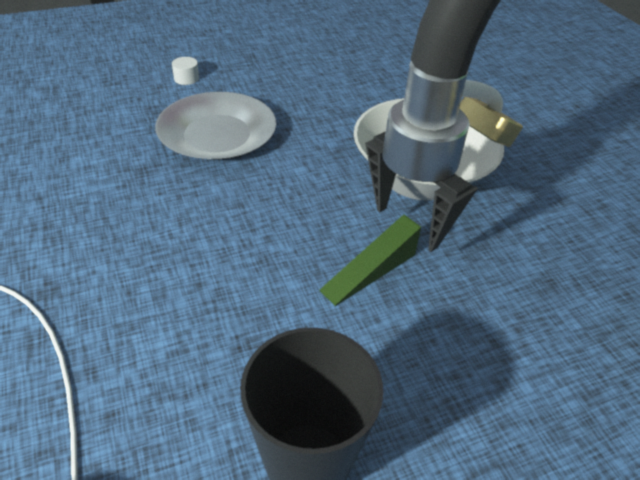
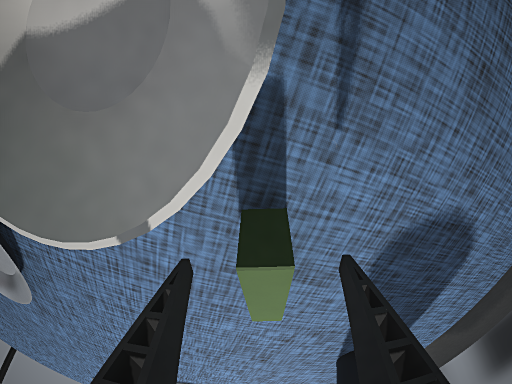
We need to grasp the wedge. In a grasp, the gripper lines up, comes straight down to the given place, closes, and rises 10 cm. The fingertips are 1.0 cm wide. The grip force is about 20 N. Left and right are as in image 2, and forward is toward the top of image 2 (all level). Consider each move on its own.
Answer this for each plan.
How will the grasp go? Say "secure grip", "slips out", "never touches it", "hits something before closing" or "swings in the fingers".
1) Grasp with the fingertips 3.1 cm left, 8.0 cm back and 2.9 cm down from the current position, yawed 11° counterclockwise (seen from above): hits something before closing
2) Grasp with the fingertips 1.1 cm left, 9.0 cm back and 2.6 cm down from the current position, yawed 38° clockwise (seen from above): slips out
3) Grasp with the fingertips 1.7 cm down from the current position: secure grip
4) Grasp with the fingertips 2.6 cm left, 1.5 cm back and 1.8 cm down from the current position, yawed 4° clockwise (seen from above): hits something before closing
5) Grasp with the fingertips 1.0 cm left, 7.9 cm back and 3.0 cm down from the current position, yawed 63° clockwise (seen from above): slips out
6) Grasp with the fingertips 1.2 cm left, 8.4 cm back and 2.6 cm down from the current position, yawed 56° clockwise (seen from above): slips out
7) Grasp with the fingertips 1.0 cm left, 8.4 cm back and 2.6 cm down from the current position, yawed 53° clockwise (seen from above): slips out
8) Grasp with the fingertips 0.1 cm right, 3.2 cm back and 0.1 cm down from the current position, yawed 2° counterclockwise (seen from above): never touches it
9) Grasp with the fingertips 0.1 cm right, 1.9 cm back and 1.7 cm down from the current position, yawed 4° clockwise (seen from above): secure grip
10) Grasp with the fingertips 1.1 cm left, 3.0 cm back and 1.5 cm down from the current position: secure grip
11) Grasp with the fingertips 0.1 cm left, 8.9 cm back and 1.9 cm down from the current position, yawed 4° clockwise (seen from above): never touches it
